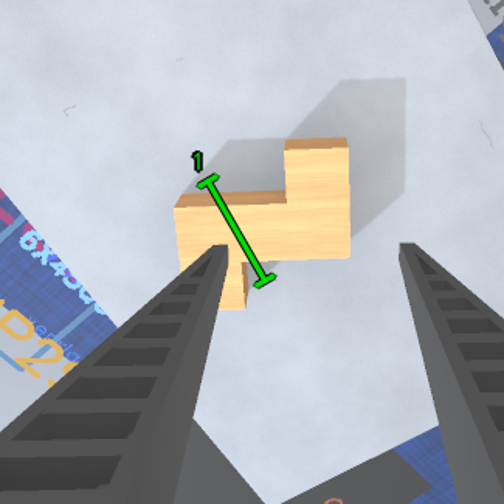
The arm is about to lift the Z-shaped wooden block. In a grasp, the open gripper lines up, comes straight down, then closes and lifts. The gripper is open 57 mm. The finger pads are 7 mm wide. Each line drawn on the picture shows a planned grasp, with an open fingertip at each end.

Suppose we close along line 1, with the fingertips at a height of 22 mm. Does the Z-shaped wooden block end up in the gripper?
No.
